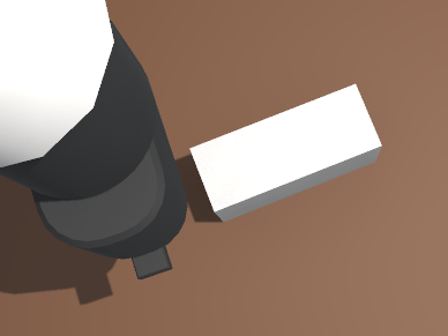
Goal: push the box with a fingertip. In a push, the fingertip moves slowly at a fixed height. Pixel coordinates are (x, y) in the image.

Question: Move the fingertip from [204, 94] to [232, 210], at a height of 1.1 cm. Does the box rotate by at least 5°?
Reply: Yes

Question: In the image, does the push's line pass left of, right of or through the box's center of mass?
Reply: Left of it

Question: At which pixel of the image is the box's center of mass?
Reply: [287, 155]

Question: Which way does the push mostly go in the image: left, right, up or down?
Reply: down
